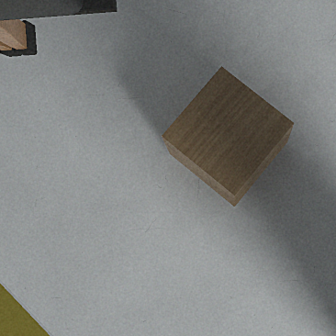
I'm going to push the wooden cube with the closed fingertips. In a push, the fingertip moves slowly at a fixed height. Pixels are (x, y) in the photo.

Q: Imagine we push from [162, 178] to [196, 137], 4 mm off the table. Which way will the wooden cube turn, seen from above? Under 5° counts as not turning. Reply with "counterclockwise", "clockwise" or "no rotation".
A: clockwise
